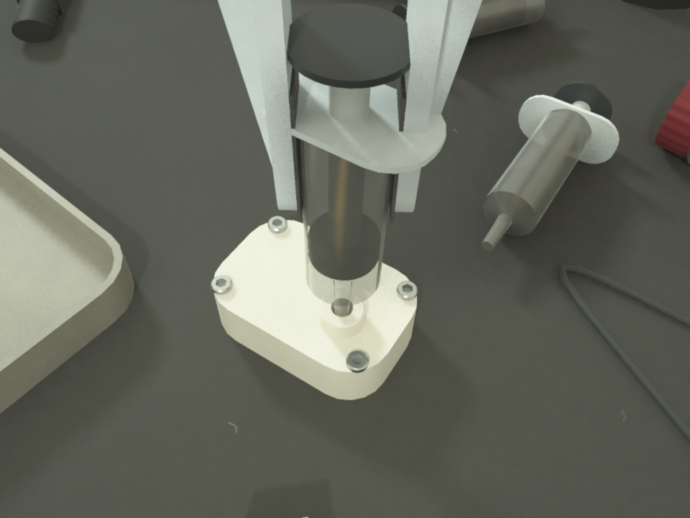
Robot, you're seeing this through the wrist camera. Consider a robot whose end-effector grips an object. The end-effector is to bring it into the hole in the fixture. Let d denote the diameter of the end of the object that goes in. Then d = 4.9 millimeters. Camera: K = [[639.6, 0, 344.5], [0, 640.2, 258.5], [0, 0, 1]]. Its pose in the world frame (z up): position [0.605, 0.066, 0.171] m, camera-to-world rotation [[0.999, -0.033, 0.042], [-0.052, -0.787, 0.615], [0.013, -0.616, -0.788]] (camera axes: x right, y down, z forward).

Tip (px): (341, 311)
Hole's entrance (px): (342, 307)
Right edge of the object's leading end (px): (348, 311)
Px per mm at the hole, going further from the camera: 3.0
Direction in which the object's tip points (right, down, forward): [-0.02, 0.62, 0.79]
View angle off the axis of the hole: 34°
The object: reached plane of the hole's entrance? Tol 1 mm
Yes
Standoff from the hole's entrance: 0 mm
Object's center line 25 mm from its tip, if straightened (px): (342, 254)
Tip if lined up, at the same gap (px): (342, 307)
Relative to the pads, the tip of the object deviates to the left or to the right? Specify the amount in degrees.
1° left
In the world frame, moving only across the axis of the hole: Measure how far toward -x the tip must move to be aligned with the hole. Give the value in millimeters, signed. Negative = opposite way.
0
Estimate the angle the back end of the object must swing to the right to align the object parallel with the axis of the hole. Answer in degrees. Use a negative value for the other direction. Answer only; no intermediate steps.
-1
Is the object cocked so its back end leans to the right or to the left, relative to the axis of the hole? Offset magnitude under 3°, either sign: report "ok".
ok
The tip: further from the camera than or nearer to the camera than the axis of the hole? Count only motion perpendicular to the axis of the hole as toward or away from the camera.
Nearer
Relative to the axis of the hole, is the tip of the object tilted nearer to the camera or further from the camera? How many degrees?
0°
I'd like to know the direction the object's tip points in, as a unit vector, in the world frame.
[-0.01, 0.00, -1.00]
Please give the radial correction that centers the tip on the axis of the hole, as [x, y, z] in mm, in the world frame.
[0.1, 1.4, 0.0]
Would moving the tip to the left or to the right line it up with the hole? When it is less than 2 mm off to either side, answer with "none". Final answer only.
none
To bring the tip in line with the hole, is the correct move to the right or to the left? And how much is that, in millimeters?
0 mm
